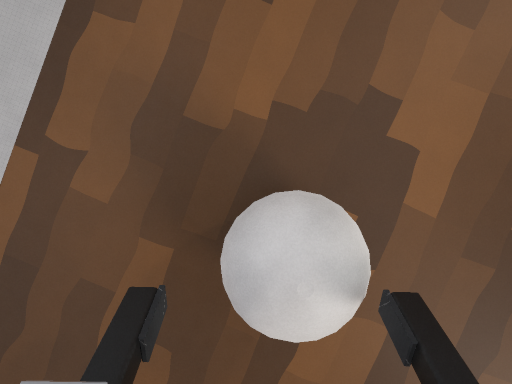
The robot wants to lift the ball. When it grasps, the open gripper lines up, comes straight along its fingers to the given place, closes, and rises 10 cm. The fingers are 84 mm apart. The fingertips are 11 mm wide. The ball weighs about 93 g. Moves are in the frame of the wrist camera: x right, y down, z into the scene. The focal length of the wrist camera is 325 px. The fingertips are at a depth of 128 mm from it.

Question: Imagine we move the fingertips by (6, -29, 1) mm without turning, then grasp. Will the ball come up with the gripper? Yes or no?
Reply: No

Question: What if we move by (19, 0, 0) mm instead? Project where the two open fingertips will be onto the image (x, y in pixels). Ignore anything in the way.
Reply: (214, 294) and (427, 298)

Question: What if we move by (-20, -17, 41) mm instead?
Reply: (150, 237) and (311, 241)
